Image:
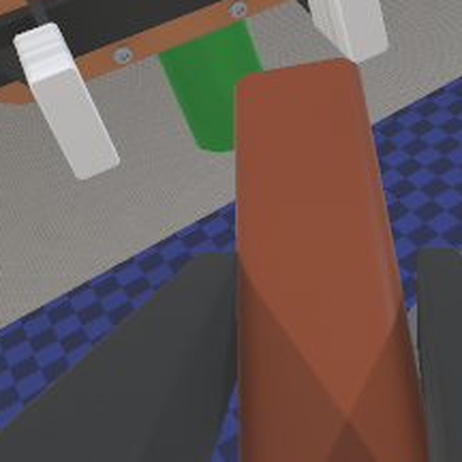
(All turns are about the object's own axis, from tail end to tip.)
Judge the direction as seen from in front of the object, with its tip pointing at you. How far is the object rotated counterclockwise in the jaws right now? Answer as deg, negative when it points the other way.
-7
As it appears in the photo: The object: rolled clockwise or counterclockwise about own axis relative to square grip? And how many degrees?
Counterclockwise, 7°
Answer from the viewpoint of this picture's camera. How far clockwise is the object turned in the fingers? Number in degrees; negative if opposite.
-7
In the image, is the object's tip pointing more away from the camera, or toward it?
Away
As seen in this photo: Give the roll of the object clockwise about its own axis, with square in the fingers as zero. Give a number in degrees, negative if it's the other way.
-7
